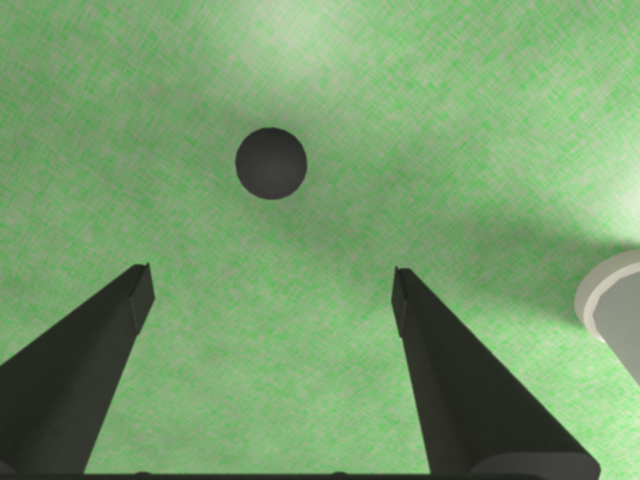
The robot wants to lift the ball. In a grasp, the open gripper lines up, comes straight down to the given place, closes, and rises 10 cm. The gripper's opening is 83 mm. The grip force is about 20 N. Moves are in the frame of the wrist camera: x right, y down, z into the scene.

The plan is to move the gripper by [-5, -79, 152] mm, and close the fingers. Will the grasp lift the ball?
No
